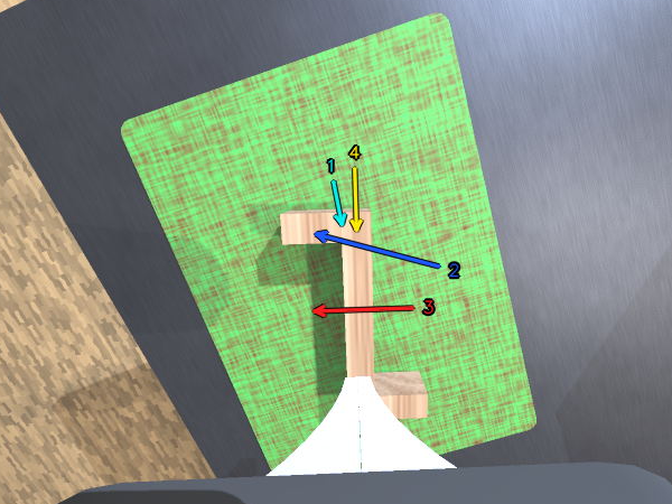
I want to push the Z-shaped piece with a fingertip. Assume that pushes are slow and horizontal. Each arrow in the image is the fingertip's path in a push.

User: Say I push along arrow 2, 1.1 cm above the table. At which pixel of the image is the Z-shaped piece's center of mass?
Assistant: [358, 315]

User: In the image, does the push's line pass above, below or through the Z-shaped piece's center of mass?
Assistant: Above it

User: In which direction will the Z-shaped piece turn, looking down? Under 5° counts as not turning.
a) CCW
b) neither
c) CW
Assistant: a
